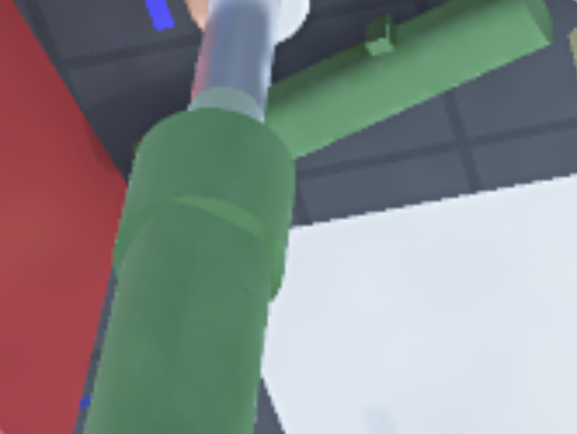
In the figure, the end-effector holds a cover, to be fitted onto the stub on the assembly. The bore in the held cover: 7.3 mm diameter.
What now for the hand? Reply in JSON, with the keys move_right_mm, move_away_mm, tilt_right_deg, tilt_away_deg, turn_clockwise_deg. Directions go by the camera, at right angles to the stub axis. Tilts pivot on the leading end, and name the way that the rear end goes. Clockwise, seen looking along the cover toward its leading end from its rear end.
{"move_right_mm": 0.0, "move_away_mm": 0.0, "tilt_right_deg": 0, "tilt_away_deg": 0, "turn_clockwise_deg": 0}
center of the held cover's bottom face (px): [215, 171]
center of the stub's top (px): [225, 117]
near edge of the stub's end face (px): [230, 87]
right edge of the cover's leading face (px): [295, 185]
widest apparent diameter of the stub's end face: 76 px
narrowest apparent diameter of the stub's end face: 61 px
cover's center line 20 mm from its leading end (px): [188, 323]
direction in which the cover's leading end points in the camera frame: [0.00, -0.58, 0.82]
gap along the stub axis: 8.1 mm
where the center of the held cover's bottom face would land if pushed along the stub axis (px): [225, 117]
